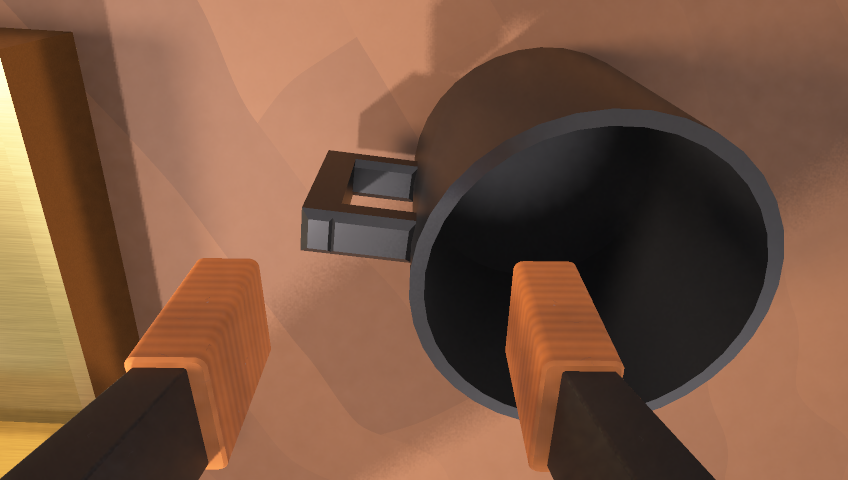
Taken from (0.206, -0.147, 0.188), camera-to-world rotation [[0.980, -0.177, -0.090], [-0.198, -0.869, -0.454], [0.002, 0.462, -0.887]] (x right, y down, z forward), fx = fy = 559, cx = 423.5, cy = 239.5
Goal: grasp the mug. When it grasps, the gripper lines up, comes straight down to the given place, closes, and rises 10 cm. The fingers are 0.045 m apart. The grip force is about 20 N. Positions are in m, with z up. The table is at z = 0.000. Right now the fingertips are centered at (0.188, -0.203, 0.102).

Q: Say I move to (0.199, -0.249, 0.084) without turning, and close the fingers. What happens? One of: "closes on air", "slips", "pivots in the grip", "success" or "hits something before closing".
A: closes on air

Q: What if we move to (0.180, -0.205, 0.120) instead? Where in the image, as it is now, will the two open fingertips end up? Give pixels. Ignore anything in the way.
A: (190, 389) and (474, 391)

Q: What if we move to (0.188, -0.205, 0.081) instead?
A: (291, 257) and (496, 259)
